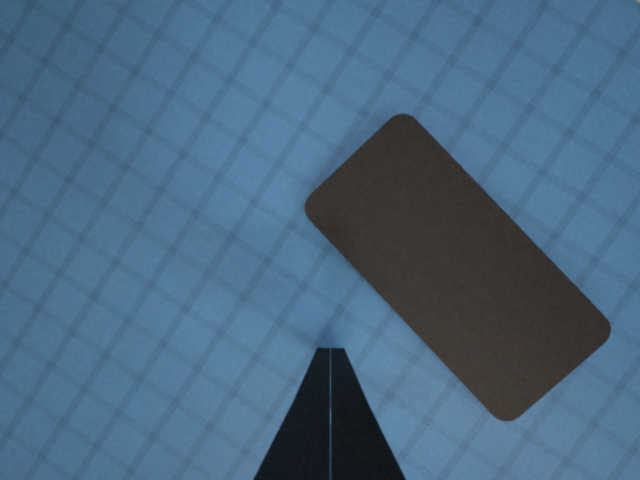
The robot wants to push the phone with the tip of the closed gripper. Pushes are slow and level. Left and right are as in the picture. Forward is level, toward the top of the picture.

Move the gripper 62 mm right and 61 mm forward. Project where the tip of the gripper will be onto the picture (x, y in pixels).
(456, 232)

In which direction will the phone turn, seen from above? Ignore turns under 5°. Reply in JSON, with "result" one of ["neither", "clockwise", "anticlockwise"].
{"result": "clockwise"}
